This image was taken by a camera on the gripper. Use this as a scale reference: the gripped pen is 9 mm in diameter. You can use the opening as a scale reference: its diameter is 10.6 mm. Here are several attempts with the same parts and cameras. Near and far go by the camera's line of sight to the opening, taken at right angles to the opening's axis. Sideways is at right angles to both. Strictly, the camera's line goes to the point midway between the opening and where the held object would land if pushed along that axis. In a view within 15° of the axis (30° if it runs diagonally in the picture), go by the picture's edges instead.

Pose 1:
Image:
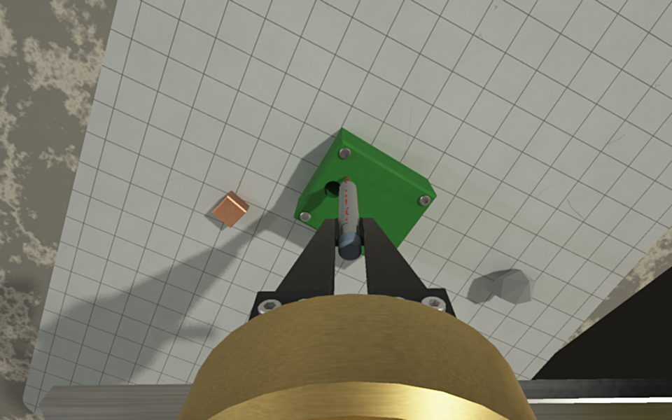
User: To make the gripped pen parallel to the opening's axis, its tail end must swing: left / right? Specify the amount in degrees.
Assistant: 0 degrees

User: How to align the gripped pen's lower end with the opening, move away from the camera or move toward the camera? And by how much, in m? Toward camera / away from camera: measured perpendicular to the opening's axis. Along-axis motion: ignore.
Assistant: Away, 0.0089 m
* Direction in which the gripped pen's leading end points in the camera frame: [0.02, -0.40, 0.92]

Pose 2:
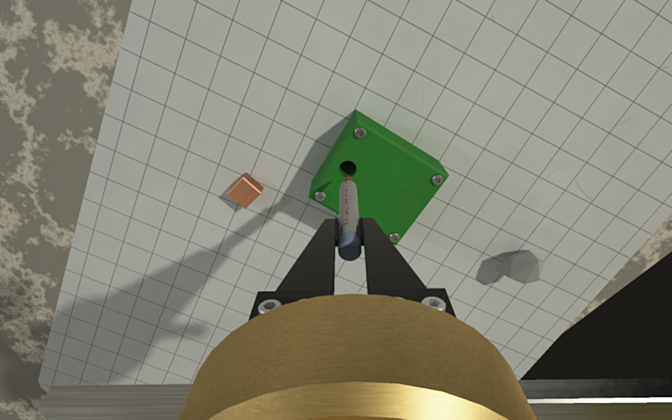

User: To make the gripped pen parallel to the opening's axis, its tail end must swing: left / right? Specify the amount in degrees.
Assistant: 0 degrees

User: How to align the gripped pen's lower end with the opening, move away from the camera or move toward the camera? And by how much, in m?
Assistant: 0.0000 m
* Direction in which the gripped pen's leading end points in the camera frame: [0.02, -0.41, 0.91]

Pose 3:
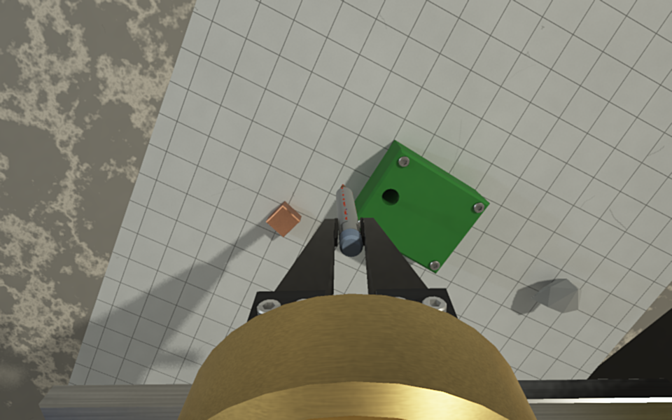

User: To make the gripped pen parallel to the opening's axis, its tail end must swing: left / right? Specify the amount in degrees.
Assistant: Left, 2 degrees

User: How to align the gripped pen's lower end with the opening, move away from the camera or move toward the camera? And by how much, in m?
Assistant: Away, 0.0164 m
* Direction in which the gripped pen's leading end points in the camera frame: [-0.02, -0.33, 0.95]

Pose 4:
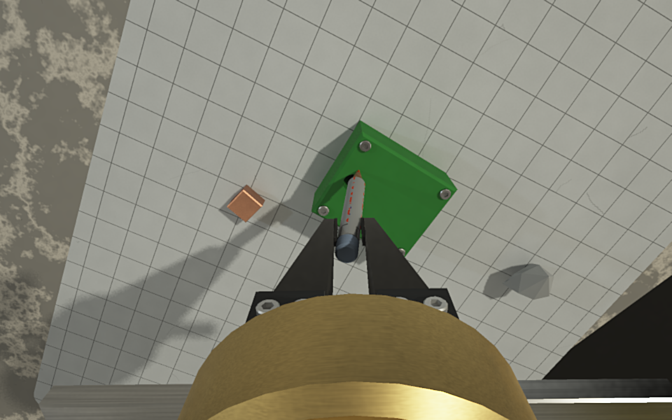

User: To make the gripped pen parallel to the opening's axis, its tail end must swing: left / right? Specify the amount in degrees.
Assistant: Right, 5 degrees

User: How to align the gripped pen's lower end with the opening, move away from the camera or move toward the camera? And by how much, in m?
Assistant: Away, 0.0073 m
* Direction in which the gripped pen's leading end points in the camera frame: [0.10, -0.45, 0.89]

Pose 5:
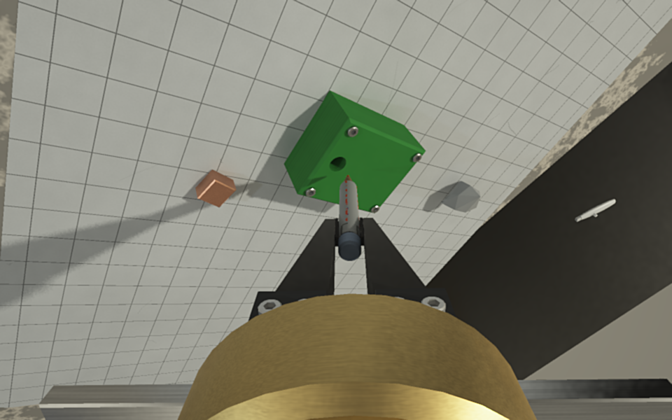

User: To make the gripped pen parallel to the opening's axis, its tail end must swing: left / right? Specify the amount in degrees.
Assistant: Right, 9 degrees

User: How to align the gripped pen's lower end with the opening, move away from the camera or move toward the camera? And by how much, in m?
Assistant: Toward, 0.0016 m
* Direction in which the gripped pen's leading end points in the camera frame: [0.02, -0.41, 0.91]

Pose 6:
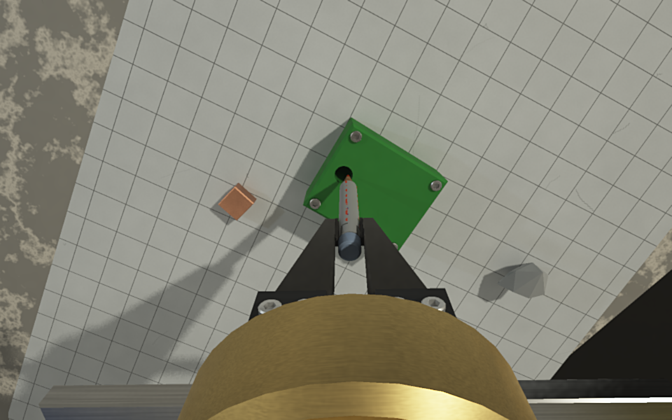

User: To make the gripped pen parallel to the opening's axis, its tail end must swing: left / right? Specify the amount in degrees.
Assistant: Right, 1 degree

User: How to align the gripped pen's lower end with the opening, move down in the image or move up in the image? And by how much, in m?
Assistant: Down, 0.0004 m
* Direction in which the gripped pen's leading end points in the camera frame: [0.02, -0.41, 0.91]

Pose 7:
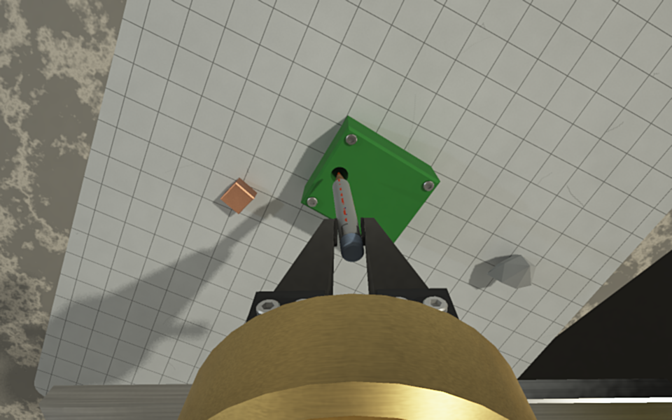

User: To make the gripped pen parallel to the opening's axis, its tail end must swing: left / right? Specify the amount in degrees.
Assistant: Left, 4 degrees

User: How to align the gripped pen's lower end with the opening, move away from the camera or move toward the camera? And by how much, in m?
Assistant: Away, 0.0052 m
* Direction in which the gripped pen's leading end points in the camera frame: [-0.06, -0.43, 0.90]

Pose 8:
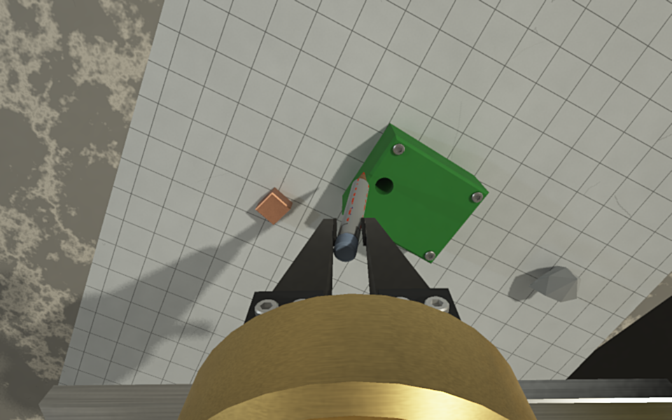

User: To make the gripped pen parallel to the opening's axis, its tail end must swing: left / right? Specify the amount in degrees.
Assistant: Right, 7 degrees

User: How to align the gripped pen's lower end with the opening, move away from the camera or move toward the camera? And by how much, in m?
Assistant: Away, 0.0104 m
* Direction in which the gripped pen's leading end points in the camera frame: [0.14, -0.43, 0.89]
